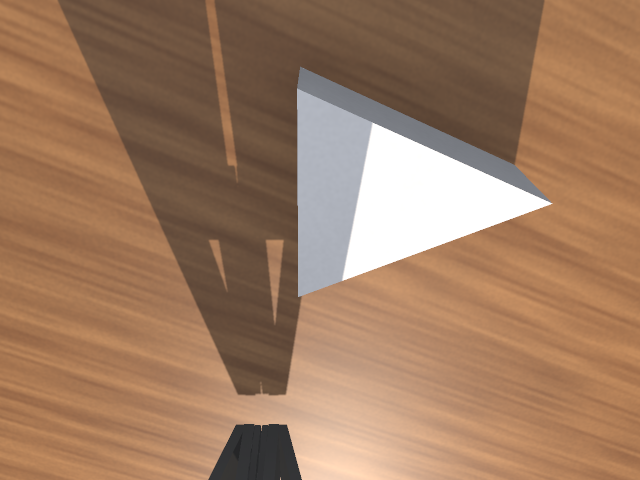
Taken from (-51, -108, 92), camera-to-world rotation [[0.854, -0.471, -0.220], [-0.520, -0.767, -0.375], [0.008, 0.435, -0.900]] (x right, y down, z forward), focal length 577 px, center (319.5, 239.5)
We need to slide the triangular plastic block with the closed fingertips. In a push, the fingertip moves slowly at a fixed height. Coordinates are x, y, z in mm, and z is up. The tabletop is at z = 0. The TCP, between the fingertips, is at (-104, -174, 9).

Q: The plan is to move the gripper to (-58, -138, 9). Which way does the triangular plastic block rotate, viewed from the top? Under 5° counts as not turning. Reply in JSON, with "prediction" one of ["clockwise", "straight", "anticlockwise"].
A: {"prediction": "clockwise"}
